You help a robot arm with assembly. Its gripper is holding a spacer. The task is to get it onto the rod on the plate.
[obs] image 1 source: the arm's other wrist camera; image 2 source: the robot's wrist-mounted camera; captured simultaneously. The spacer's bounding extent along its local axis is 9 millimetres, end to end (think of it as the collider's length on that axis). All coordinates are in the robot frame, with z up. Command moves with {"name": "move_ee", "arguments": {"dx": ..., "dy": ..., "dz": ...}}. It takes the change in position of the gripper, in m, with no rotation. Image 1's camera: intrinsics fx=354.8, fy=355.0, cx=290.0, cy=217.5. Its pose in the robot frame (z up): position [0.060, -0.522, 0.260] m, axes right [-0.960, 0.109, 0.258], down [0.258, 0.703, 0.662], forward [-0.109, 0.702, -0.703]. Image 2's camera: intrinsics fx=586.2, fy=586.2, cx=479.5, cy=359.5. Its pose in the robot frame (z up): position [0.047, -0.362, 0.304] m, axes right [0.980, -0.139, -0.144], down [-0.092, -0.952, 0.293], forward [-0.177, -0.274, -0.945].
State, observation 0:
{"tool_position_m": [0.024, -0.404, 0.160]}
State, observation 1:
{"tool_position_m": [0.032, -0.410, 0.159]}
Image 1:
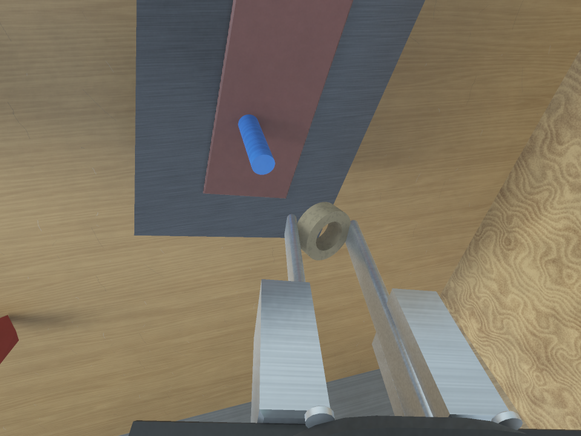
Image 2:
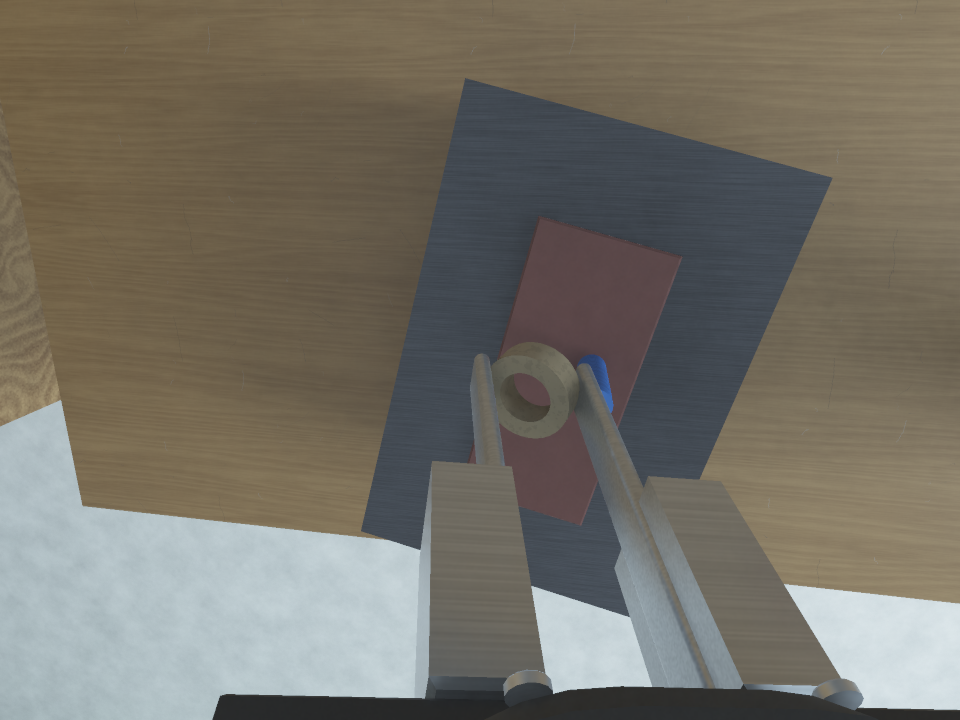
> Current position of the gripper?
[0.032, -0.410, 0.159]
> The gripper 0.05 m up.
{"name": "move_ee", "arguments": {"dx": 0.000, "dy": 0.000, "dz": 0.050}}
